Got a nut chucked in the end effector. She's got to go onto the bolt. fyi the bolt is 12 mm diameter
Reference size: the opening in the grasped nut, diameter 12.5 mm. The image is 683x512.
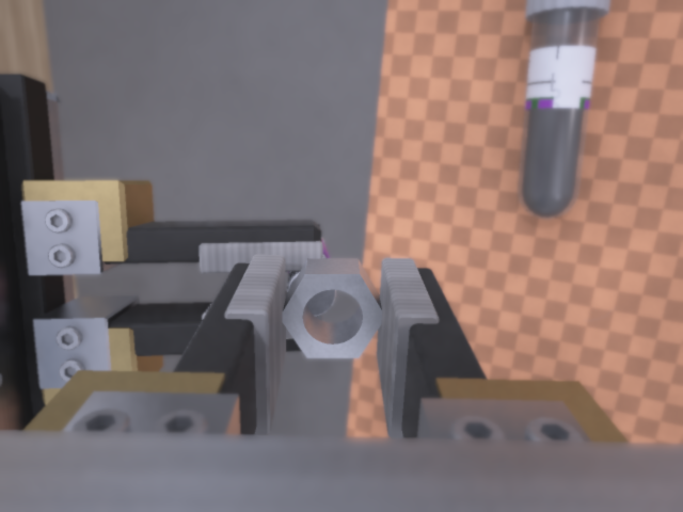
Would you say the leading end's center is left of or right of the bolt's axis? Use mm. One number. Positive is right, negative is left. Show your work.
Leading end at (333, 298), bolt at (312, 293)
Gap along the axis ≈ 4.7 mm
Pushed straight on, it lands at (331, 293)
Its miss has a component of 19.9 px right
Scale that way ≈ 4.24 px/mm
Offset = 19.9 / 4.24 = 4.7 mm
Answer: 4.7
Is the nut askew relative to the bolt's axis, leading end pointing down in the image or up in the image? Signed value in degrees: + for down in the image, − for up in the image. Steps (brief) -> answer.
Leading end at (333, 298)
10 mm back along its center line: (332, 317)
If it were straight, that would be at (336, 308)
The difference has a component of 8.3 px down in the image
At about 4.68 px/mm, that's 8.3 / 4.68 = 1.8 mm
Its tail end leans asin(1.8 / 10) = 10° that way, so its leading end points up in the image
Answer: -10
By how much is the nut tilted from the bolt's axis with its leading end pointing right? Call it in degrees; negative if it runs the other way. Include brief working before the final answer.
Leading end at (333, 298)
10 mm back along its center line: (332, 317)
If it were straight, that would be at (336, 308)
The difference has a component of 3.5 px left
At about 4.8 px/mm, that's 3.5 / 4.8 = 0.7 mm
Its tail end leans asin(0.7 / 10) = 4° that way, so its leading end points right
Answer: 4
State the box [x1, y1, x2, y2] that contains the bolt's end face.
[287, 269, 336, 316]
